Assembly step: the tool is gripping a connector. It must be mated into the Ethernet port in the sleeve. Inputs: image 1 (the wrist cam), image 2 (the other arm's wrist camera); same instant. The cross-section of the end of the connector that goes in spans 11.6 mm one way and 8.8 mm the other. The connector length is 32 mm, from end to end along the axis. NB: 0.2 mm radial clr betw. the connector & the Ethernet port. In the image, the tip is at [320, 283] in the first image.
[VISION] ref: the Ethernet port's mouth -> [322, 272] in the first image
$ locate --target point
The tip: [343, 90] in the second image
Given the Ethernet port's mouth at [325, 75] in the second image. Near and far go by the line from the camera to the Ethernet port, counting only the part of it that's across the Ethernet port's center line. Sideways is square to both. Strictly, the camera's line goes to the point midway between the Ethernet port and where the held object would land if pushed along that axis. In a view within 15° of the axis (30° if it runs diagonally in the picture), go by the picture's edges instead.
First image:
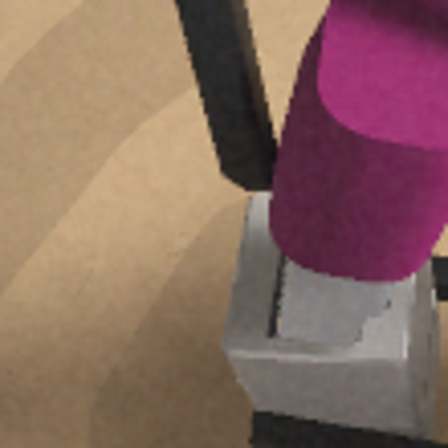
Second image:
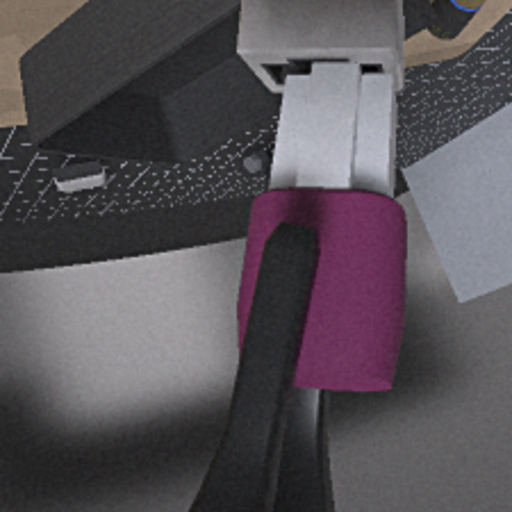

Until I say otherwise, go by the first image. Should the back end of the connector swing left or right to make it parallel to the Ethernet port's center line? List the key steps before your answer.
Tip at [320, 283]
30 mm back along its center line: [398, 80]
If it were straight, that would be at [249, 67]
The difference has a component of 137.6 px right
At about 15.17 px/mm, that's 137.6 / 15.17 = 9.1 mm
Its back end leans asin(9.1 / 30) = 18° that way, so its tip points left
So: left
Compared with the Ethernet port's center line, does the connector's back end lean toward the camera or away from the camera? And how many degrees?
toward, 7 degrees
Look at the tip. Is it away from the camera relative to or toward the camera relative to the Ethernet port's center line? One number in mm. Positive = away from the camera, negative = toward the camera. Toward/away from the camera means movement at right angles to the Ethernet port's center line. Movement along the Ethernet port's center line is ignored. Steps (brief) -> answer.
The first image: tip at [320, 283], Ethernet port at [322, 272]
The second image: tip at [343, 90], Ethernet port at [325, 75]
Let g be the gap along the axis, d the offset away from the first image's camera, and s the offset to the right in the first image
s ≈ -0.5 mm
In the first image it looks -0.8 mm out along the axis: 0.5 g + 0.86 d = -0.8
In the second image it looks 1.6 mm out along the axis: 0.96 g + 0.15 d - 0.24 s = 1.6
Solving: g = 1.9 mm, d = -2.0 mm
So: -2.0
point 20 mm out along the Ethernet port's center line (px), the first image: [281, 144]
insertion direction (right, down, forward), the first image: [0.04, 0.60, 0.80]
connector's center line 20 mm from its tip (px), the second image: [327, 259]
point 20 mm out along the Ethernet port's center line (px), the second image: [320, 251]
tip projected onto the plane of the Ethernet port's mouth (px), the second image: [343, 74]
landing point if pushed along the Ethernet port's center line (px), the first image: [323, 293]
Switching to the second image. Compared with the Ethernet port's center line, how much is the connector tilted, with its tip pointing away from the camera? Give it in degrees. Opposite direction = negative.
19
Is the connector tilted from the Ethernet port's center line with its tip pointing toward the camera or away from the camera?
away
